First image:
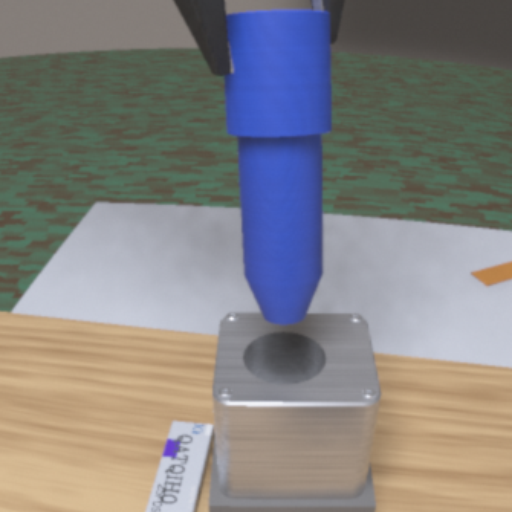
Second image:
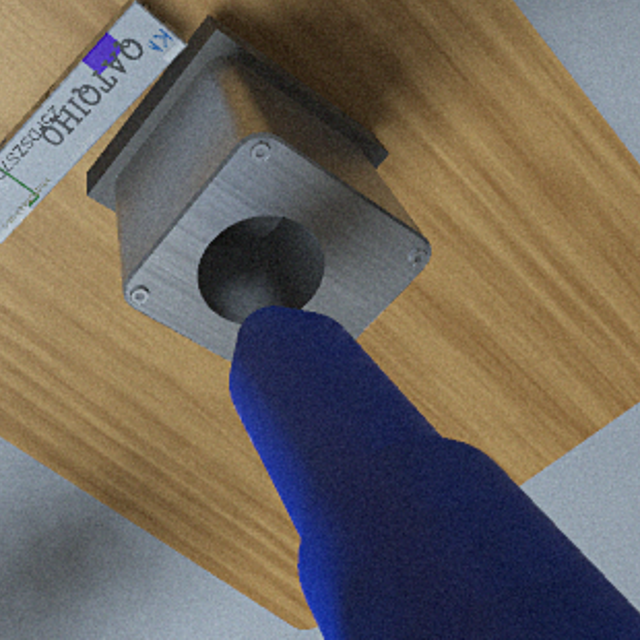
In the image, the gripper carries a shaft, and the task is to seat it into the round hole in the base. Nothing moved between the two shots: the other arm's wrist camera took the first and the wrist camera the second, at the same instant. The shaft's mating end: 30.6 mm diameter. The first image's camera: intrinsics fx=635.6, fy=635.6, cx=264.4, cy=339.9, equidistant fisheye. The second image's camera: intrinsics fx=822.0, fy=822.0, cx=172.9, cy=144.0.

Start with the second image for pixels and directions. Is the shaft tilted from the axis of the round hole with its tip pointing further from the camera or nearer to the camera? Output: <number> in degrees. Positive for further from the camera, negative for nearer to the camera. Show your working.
If it were straight, the shaft would be seen about 40° from end-on
It's seen about 32° from end-on
Its tail end leans 40 - 32 = 8° nearer to the camera, so its tip points further from the camera
Answer: +8
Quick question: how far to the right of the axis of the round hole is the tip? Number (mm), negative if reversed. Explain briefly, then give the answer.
Tip at [269, 337], round hole at [261, 272]
Gap along the axis ≈ 24.3 mm
Pushed straight in, it lands at [250, 281]
Its miss has a component of 13.3 px to the left
Scale that way ≈ 3.68 px/mm
Offset = 13.3 / 3.68 = 3.6 mm
Answer: -3.6
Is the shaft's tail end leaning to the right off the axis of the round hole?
Yes
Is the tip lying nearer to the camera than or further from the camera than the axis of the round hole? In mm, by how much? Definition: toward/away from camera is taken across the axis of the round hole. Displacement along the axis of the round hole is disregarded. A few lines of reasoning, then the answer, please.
The second image: tip at [269, 337], round hole at [261, 272]
The first image: tip at [284, 315], round hole at [284, 356]
Let g be the gap along the axis, d the offset away from the second image's camera, and s the offset to the right in the second image
s ≈ -3.6 mm
In the second image it looks 15.5 mm out along the axis: 0.58 g + 0.81 d + 0.01 s = 15.5
In the first image it looks 16.3 mm out along the axis: 0.77 g - 0.34 d + 0.53 s = 16.3
Solving: g = 24.4 mm, d = 1.7 mm
Answer: 1.7 mm further
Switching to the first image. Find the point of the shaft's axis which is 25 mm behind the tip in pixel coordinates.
[283, 255]
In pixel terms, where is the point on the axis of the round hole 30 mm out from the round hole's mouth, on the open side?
[286, 298]
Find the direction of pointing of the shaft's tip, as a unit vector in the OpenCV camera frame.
[0.04, 0.90, 0.43]
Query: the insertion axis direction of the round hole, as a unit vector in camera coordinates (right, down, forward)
[0.00, 0.79, 0.61]
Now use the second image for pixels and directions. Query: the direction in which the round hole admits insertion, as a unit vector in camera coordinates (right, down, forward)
[-0.11, -0.42, 0.90]
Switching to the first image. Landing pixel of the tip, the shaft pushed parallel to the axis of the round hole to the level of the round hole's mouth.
[283, 362]
